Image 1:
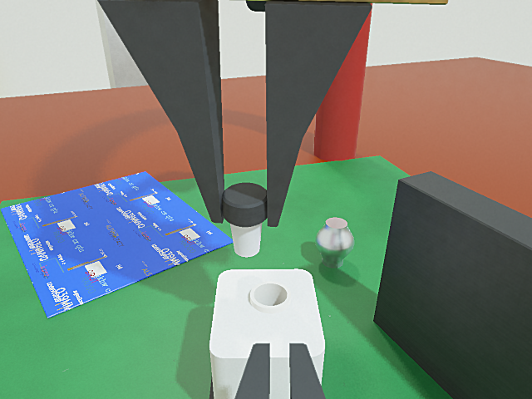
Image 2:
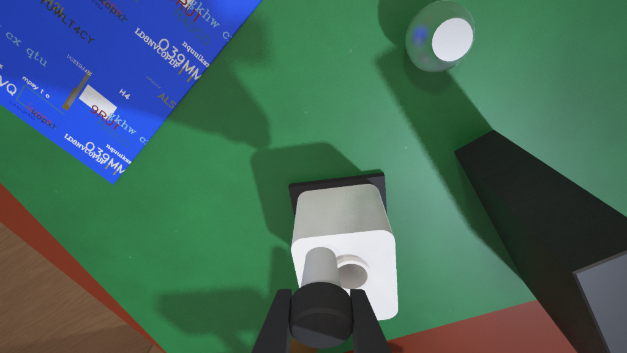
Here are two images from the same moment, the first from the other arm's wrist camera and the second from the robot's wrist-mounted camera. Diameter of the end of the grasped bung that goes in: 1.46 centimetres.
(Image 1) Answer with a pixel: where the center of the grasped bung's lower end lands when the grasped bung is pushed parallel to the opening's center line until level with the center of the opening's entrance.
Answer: (247, 266)
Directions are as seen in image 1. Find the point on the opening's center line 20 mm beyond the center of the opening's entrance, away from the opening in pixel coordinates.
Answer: (271, 257)
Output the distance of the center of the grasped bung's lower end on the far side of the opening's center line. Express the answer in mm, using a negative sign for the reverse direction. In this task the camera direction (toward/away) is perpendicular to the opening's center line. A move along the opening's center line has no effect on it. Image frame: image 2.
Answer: -20
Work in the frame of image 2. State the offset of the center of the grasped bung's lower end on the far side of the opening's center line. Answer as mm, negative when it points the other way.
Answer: -20
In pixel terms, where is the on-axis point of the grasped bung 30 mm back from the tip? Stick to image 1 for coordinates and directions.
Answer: (245, 195)
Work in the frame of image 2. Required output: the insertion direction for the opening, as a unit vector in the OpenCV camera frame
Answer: [0.03, -0.44, 0.90]
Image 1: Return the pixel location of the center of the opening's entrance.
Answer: (270, 294)
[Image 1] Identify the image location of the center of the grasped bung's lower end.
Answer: (247, 248)
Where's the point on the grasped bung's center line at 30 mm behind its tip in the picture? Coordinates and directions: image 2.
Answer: (321, 327)
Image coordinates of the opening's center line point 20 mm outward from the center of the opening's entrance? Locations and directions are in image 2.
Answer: (354, 313)
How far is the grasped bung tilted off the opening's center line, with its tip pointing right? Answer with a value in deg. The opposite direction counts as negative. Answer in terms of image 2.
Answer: 0
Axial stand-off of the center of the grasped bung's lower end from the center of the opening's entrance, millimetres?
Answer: 10 mm
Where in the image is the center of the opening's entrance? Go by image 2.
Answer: (350, 276)
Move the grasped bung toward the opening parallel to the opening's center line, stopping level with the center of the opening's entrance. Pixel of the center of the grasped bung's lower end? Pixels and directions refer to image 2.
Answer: (320, 242)
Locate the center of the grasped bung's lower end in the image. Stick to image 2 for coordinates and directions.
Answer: (320, 258)
